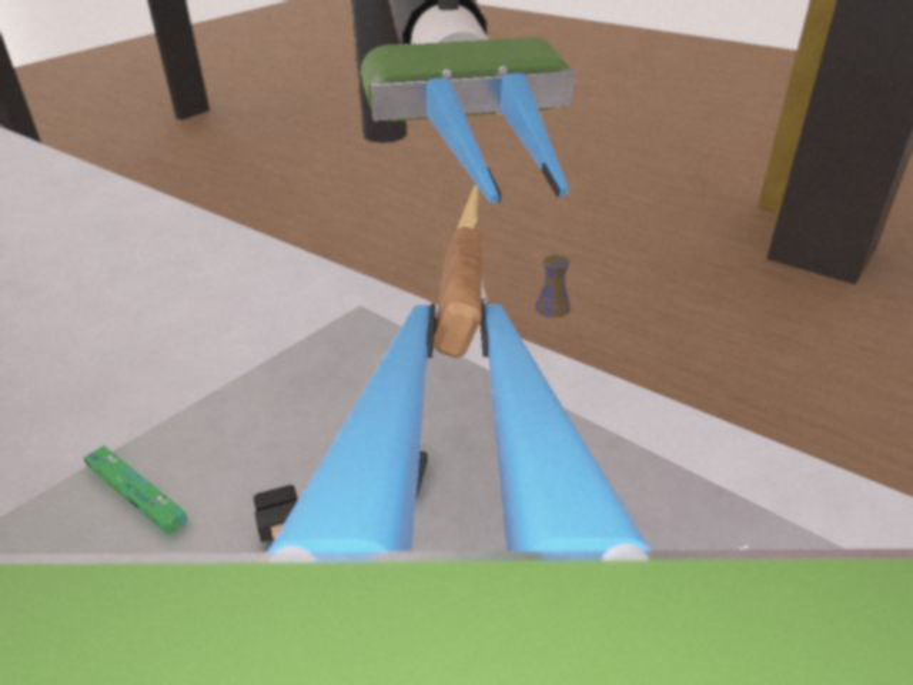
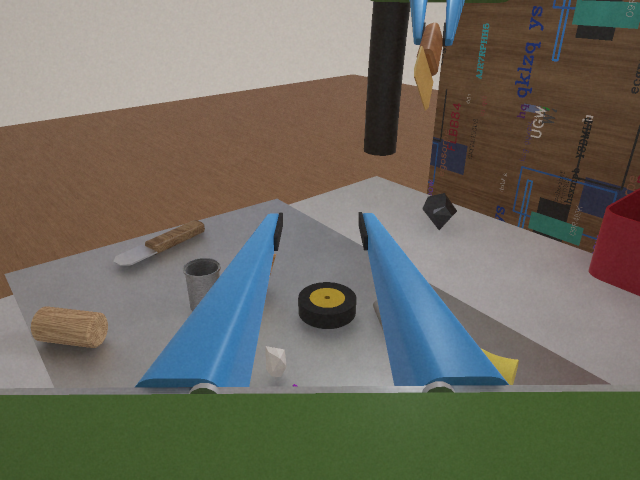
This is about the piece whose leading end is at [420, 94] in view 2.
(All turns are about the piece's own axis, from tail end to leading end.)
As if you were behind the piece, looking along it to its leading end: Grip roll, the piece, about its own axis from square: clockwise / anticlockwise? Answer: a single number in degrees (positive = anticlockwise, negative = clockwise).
-22
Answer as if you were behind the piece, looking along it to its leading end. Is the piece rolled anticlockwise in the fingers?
No
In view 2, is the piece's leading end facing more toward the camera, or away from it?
Toward
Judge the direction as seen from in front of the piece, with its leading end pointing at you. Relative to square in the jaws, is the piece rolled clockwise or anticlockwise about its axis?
Anticlockwise
